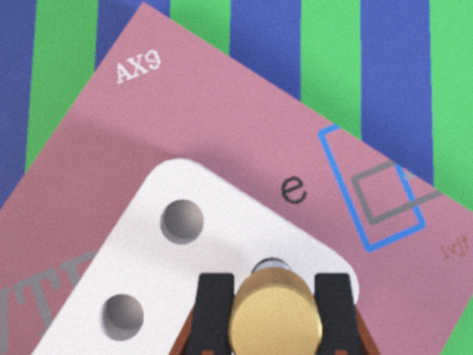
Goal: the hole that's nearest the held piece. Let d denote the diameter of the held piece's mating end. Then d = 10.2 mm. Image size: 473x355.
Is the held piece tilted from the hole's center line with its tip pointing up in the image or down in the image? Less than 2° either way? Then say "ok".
ok

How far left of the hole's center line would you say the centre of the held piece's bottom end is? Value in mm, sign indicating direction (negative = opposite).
0

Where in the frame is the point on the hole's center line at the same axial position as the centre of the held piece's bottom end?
(272, 283)

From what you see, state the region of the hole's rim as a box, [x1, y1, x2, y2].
[249, 257, 294, 303]

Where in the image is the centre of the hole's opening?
(271, 280)

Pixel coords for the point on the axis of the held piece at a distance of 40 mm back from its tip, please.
(274, 328)

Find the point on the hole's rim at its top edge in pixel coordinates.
(271, 257)

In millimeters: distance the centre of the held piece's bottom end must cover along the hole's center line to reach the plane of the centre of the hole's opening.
Hard to tell from nearly end-on: about 1 to 21 mm. A look from the side would settle it.

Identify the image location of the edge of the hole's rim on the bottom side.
(271, 304)

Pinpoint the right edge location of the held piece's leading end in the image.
(295, 283)

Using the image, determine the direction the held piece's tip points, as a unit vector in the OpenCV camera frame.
[-0.01, 0.16, 0.99]

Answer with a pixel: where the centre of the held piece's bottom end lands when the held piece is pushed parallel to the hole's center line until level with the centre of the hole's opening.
(271, 280)

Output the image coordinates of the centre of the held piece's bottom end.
(272, 283)

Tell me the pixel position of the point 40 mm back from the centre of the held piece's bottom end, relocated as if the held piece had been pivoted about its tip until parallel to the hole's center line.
(285, 322)

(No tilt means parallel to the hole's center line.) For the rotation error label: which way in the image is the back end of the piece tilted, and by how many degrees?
Left, 3°

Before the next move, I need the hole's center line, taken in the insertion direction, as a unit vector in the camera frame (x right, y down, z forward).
[-0.06, 0.18, 0.98]
